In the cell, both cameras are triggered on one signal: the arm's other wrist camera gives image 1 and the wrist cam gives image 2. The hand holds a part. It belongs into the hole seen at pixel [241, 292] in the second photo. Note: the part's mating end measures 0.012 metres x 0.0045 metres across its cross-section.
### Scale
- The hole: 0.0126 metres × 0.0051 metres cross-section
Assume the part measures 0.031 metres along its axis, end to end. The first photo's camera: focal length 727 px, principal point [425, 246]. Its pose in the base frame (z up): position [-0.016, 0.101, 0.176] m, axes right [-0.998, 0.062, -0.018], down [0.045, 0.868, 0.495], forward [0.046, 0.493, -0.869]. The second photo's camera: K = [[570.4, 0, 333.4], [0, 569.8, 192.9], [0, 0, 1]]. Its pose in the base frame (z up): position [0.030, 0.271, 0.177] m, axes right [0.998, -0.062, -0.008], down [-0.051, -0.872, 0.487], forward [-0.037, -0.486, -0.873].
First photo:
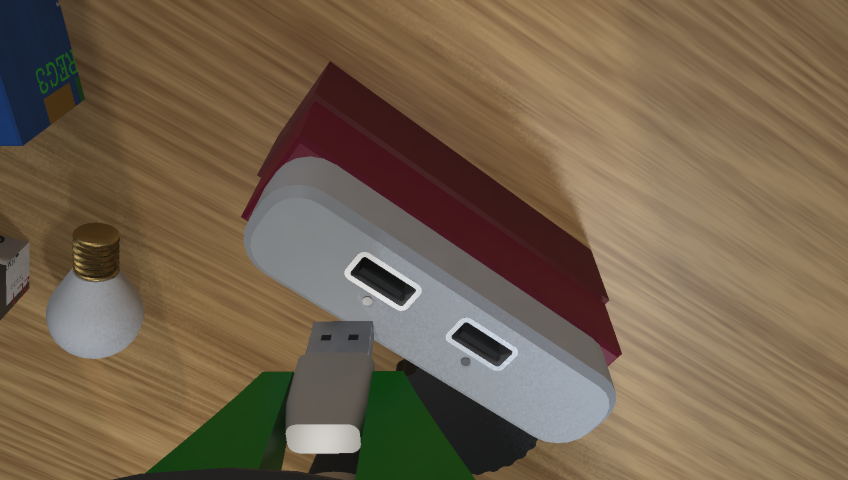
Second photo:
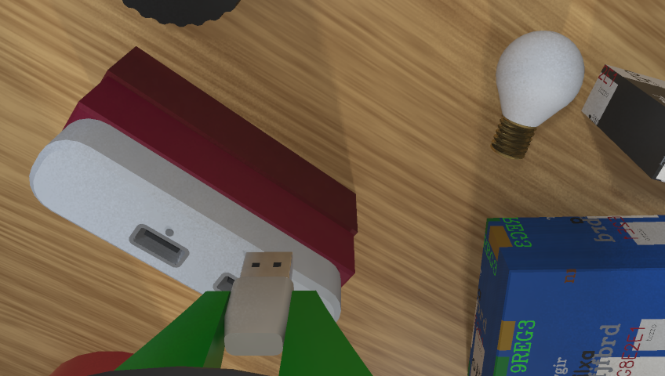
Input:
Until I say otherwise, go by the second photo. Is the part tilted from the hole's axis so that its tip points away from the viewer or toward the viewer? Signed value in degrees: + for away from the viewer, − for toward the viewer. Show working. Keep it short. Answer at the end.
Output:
If it were straight, the part would be seen about 36° from end-on
It's seen about 37° from end-on
Its tail end leans 37 - 36 = 1° away from the viewer, so its tip points toward the viewer
Final answer: -1
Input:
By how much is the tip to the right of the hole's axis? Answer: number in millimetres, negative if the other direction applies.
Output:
+5.4
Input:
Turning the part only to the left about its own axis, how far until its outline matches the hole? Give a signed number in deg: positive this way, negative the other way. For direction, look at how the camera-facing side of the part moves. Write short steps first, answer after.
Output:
Across its tip, its midline runs from [246, 258] to [293, 258]
Matched to the hole, that would run from [250, 246] to [288, 270]
So it's rolled about 38° to the left
Final answer: -38
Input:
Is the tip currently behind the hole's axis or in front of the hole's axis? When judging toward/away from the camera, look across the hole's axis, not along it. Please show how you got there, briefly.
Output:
The second photo: tip at [269, 258], hole at [241, 292]
The first photo: tip at [343, 329], hole at [383, 281]
Let g be the gap along the axis, d the offset away from the second photo's camera, and s the offset to the right in the second photo
s ≈ 5.4 mm
In the second photo it looks -9.9 mm out along the axis: 0.64 g + 0.77 d - 0.02 s = -9.9
In the first photo it looks 10.5 mm out along the axis: 0.54 g - 0.84 d - 0.08 s = 10.5
Solving: g = 0.2 mm, d = -12.9 mm
Final answer: in front
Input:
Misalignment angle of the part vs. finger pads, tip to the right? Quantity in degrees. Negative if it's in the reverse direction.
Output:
0
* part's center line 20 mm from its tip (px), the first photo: [331, 396]
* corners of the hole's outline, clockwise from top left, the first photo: [364, 255], [417, 289], [401, 307], [348, 273]
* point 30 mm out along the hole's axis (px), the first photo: [370, 383]
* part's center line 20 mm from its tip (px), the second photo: [259, 310]
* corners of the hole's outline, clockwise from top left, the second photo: [226, 275], [266, 298], [255, 309], [216, 287]
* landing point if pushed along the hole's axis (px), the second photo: [269, 258]
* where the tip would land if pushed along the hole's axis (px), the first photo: [344, 329]
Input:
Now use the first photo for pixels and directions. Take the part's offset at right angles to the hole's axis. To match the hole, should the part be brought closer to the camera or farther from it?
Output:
Closer
